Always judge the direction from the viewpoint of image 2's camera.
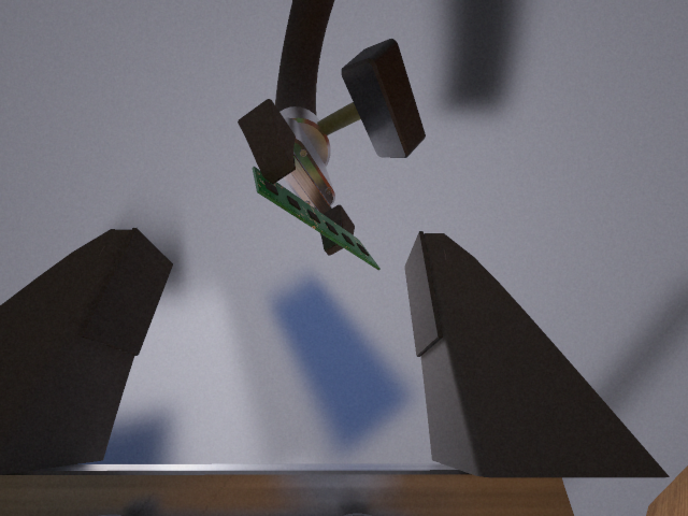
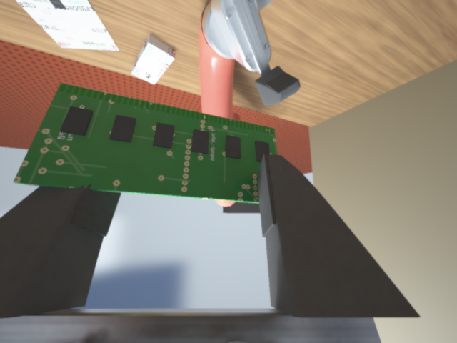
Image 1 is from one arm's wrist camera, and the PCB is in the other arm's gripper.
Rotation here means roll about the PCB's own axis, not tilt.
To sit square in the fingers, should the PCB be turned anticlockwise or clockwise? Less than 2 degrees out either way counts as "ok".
Anticlockwise

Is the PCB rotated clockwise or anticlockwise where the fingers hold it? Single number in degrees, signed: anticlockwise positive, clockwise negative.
-17

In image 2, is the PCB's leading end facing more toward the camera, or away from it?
Away
